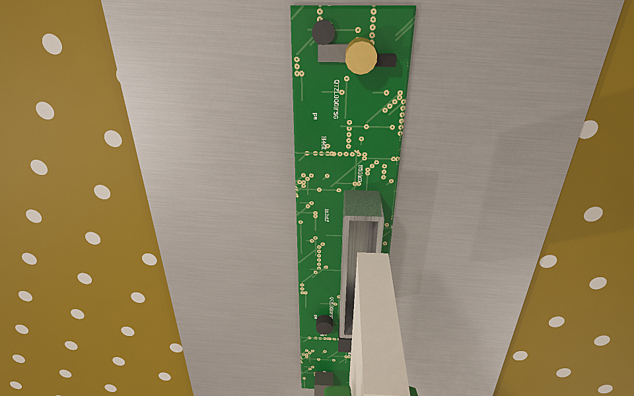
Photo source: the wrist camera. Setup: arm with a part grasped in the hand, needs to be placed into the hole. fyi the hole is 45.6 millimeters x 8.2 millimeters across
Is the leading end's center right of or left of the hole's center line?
right
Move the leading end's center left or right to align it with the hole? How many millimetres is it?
1.3 mm left
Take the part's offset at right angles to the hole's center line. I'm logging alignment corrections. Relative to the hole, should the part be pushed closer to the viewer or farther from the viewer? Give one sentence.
It should be pushed farther from the viewer.
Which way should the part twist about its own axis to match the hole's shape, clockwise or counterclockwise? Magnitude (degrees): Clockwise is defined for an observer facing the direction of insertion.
0°
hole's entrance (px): x=359, y=283
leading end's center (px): x=366, y=322
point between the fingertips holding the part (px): x=368, y=392
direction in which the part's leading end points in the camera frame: [0.07, -0.49, 0.87]
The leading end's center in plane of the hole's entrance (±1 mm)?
no
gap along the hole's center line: 22.5 mm
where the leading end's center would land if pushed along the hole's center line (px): x=363, y=267
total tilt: 0°
